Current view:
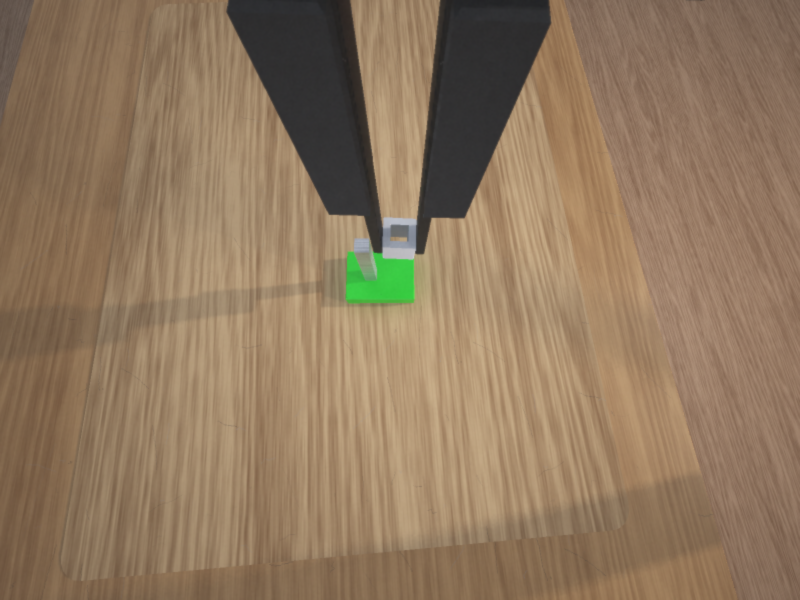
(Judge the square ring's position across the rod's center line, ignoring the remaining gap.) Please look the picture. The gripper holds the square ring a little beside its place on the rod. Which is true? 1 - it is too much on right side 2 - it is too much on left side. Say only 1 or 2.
1
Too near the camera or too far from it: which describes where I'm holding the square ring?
Too near the camera.
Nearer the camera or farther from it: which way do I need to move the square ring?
Farther from it.
